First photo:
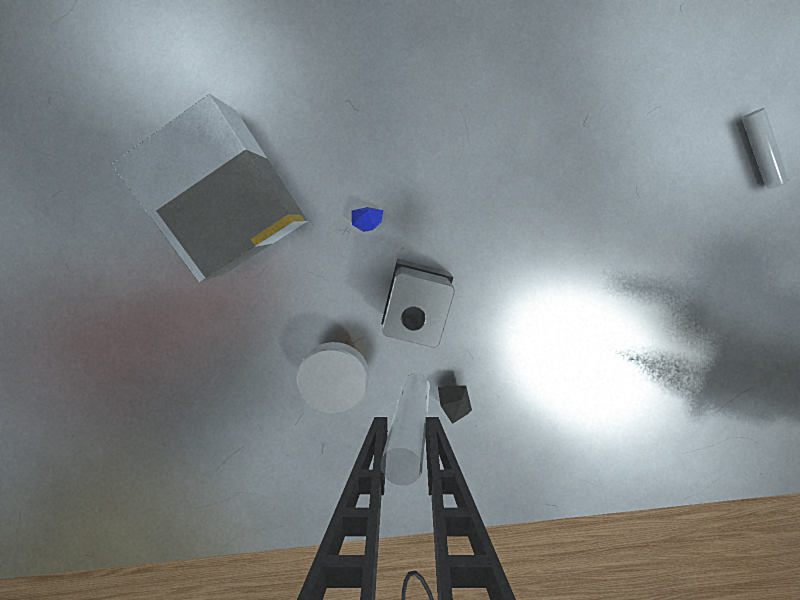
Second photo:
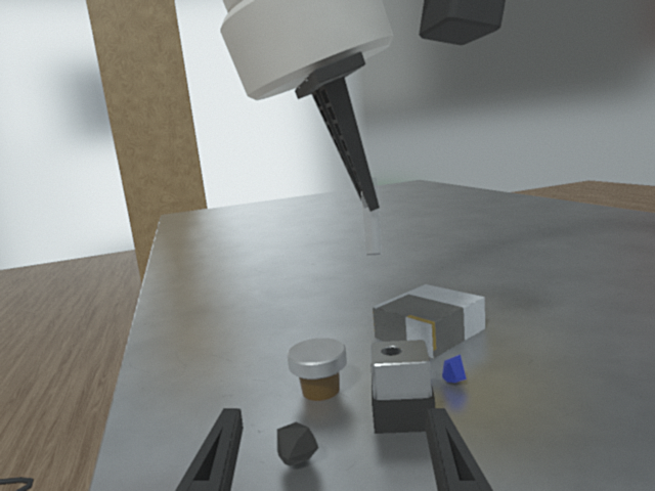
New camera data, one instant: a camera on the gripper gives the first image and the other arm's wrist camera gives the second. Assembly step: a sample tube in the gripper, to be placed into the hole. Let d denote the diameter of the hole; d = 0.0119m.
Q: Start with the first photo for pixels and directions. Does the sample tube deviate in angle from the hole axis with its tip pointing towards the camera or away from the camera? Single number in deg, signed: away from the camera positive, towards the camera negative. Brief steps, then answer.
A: If it were straight, the sample tube would be seen about 27° from end-on
It's seen about 25° from end-on
Its rear end leans 27 - 25 = 2° towards the camera, so its tip points away from the camera
Answer: 2
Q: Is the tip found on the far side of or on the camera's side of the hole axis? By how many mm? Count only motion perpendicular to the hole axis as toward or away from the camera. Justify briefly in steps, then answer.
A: The first photo: tip at (416, 385), hole at (413, 318)
The second photo: tip at (373, 254), hole at (391, 350)
Let g be the gap along the axis, d the offset away from the first photo's camera, and s the offset to the right in the first photo
s ≈ -0.5 mm
In the first photo it looks 22.1 mm out along the axis: 0.28 g + 0.96 d + 0.01 s = 22.1
In the second photo it looks 52.8 mm out along the axis: 0.9 g - 0.14 d - 0.41 s = 52.8
Solving: g = 59.3 mm, d = 5.7 mm
Answer: Far side, 5.7 mm
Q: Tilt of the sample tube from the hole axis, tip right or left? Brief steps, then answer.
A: Tip at (416, 385)
30 mm back along its center line: (407, 435)
If it were straight, that would be at (419, 440)
The difference has a component of 12.1 px left
At about 4.01 px/mm, that's 12.1 / 4.01 = 3.0 mm
Its rear end leans asin(3.0 / 30) = 6° that way, so its tip points right
Answer: Right
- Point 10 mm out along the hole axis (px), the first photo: (413, 324)
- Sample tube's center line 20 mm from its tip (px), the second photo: (371, 218)
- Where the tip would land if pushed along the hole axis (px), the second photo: (381, 352)
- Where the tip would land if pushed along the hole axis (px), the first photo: (413, 330)
